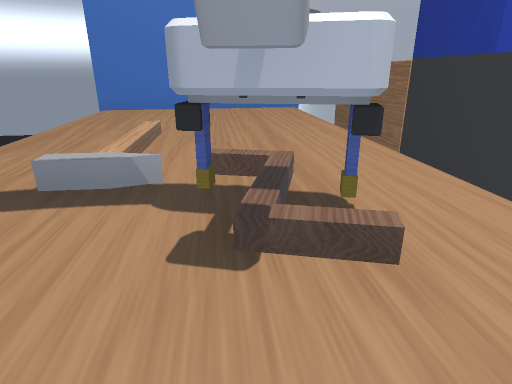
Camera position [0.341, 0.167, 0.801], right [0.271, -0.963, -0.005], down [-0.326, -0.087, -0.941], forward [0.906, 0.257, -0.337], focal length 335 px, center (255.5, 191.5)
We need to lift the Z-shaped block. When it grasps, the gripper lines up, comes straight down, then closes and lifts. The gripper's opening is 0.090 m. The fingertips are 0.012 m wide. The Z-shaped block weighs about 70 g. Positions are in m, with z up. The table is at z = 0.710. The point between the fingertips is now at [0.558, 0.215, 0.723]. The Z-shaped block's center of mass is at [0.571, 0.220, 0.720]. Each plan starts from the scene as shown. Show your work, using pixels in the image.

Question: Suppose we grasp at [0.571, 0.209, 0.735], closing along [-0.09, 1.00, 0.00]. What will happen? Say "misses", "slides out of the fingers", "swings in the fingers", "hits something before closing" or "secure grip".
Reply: Open fingertips: [227, 167] and [352, 172]
Their height above the table: 0.025 m
Way in: clear.
Between the pads: nothing. They close 0.004 m short of it.
Answer: misses

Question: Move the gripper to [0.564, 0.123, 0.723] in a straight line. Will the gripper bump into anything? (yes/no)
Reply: Path of the gripper's tip: [274, 189] to [415, 198]
Height above the table: 0.013 m to 0.013 m
After 0.033 m, a finger hits the Z-shaped block at [254, 191].
Answer: yes

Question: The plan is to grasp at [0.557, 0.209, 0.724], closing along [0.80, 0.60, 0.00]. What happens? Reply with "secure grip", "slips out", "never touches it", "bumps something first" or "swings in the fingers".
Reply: Open fingertips: [258, 173] and [317, 214]
Their height above the table: 0.014 m
Way in: a finger hits the Z-shaped block at [266, 164].
Answer: bumps something first
